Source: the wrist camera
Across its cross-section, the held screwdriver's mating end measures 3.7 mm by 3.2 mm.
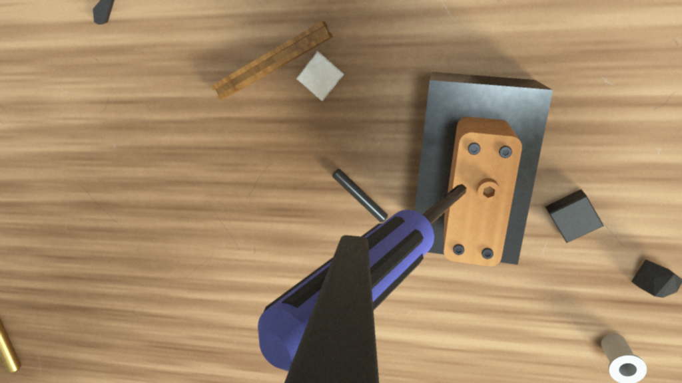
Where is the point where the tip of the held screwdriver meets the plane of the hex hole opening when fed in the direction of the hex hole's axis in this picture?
(460, 177)
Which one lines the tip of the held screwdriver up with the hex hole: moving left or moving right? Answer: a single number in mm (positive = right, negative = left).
+8.5
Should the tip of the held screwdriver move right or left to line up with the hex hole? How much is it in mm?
Right, 8.5 mm
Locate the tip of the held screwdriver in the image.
(461, 188)
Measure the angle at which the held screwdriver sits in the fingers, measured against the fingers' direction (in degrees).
29 degrees
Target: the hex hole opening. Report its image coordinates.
(489, 192)
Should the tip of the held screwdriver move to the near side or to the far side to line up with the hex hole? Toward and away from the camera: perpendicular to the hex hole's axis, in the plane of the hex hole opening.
Far side
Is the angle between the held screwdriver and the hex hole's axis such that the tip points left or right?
Right
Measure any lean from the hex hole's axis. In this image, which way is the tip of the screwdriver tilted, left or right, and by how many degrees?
Right, 21 degrees
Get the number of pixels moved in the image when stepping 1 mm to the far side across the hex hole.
2.7
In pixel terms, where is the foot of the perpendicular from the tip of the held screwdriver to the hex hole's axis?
(492, 205)
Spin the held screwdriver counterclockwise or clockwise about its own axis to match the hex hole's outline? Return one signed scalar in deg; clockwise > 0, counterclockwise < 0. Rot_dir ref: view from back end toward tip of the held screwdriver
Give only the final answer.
-1
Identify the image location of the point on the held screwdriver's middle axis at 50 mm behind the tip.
(391, 249)
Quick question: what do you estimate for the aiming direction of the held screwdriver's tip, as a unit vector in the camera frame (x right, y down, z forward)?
[0.53, -0.30, 0.79]
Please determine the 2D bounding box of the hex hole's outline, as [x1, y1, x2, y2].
[483, 186, 495, 197]
